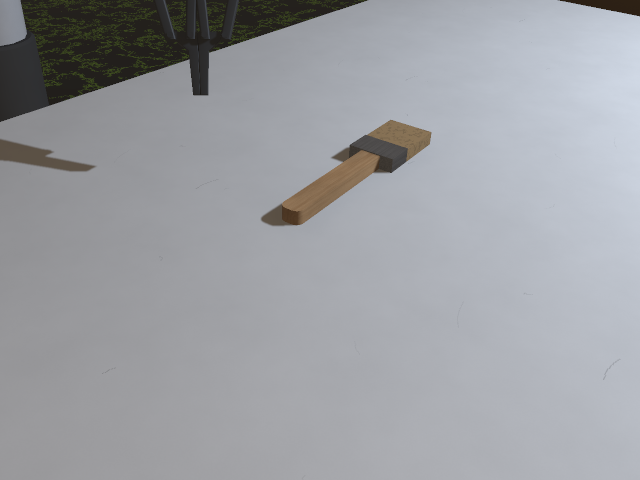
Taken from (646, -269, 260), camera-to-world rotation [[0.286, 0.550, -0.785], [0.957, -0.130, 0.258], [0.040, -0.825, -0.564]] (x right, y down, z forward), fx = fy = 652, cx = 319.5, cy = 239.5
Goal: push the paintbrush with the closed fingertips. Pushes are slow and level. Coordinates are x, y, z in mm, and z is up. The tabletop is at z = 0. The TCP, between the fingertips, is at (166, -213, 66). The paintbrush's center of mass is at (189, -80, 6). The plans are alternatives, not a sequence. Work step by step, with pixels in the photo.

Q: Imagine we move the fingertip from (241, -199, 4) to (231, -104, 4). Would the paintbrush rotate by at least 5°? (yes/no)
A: Center of mass: (367, 160)
Path: (240, 211) to (357, 190)
Looking along the push, its line passes 38 mm right of the center of mass.
Pushing on the right turns it counterclockwise.
Answer: yes

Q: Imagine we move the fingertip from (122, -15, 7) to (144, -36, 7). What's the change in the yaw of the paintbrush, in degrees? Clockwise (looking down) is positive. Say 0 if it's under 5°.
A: Center of mass: (367, 160)
Path: (407, 121) to (395, 133)
The line of the push goes through the center of mass.
That leaves almost no lever to turn it.
Answer: 0

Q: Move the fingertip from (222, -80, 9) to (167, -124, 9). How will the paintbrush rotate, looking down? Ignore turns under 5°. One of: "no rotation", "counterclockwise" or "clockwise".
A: Center of mass: (367, 160)
Path: (382, 176) to (311, 151)
Looking along the push, its line passes 20 mm left of the center of mass.
Pushing on the left turns it clockwise.
Answer: clockwise

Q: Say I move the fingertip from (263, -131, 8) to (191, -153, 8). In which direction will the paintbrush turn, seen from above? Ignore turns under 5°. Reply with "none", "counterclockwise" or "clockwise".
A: Center of mass: (367, 160)
Path: (337, 211) to (284, 168)
Looking along the push, its line passes 70 mm left of the center of mass.
Pushing on the left turns it clockwise.
Answer: clockwise
